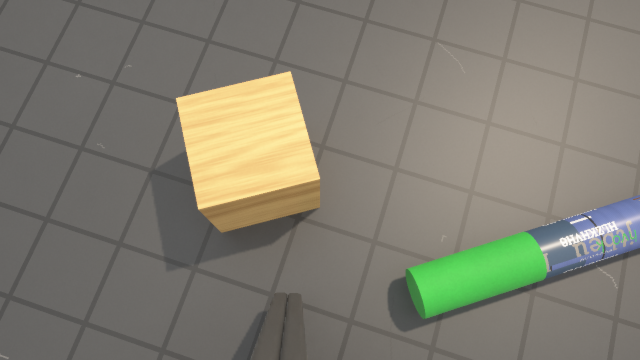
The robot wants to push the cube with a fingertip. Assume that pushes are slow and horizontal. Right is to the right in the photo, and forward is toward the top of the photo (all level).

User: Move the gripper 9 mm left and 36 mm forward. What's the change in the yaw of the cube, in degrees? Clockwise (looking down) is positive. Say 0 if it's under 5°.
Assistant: 0

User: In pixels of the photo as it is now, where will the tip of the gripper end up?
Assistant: [263, 186]

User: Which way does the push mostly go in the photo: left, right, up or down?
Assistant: up
